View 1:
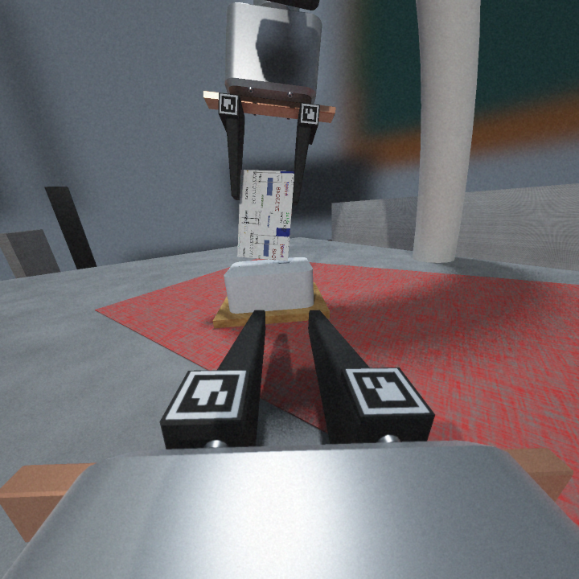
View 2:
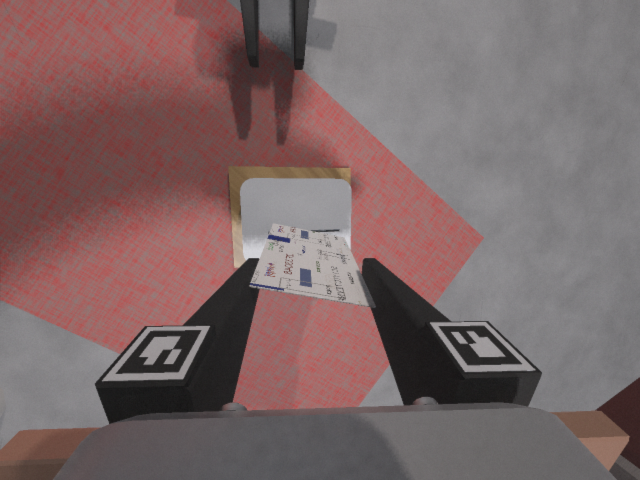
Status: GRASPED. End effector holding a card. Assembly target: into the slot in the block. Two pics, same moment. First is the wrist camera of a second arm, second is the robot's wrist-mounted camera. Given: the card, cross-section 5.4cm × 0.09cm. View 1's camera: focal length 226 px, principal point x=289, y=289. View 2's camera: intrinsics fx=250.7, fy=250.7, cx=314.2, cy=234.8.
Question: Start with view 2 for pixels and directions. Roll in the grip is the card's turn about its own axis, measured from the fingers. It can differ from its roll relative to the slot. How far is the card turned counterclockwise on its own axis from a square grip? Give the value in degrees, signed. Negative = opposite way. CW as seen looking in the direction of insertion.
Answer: -12
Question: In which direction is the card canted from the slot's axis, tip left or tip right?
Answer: right
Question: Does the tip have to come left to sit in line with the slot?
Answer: yes
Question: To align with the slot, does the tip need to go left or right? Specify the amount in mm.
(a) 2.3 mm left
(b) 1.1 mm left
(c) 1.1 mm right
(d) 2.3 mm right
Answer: a
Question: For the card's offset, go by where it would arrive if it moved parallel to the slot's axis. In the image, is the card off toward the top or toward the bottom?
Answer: Top
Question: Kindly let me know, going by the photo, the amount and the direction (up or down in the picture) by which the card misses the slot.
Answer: Up, 1.7 mm
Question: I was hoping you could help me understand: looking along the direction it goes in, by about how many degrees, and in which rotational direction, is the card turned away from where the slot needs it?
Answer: 12° clockwise
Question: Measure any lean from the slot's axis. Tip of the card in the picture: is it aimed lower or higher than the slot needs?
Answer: higher
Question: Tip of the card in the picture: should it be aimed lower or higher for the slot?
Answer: lower
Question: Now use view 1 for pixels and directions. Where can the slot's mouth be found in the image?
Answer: x=265, y=264
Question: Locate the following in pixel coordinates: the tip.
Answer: x=262, y=258
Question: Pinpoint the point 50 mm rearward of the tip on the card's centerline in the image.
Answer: x=265, y=208
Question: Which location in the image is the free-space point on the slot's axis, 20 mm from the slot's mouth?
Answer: x=263, y=245
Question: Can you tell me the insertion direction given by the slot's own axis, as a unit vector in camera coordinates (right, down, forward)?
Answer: [0.07, 0.94, 0.34]
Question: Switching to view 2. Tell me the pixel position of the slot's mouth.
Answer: x=304, y=232
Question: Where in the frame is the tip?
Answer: x=309, y=230
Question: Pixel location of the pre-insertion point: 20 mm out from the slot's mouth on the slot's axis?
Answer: x=309, y=236
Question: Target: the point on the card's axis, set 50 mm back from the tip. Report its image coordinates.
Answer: x=311, y=260
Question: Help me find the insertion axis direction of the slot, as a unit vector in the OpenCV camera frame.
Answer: [-0.20, -0.17, 0.97]
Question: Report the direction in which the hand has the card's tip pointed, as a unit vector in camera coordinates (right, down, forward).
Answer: [-0.05, -0.34, 0.94]
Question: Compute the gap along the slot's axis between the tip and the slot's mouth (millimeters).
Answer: 6.5 mm
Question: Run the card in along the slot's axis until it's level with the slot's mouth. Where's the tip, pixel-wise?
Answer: x=307, y=229
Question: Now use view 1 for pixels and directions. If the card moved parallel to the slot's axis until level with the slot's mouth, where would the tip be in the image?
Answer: x=262, y=265
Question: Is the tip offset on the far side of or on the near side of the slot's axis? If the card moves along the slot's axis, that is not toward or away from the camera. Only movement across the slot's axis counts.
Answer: near side
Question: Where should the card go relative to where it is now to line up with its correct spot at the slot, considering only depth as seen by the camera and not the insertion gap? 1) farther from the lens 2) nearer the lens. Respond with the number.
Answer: 1
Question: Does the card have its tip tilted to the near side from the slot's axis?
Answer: yes
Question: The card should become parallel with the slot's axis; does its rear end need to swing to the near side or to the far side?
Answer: near side
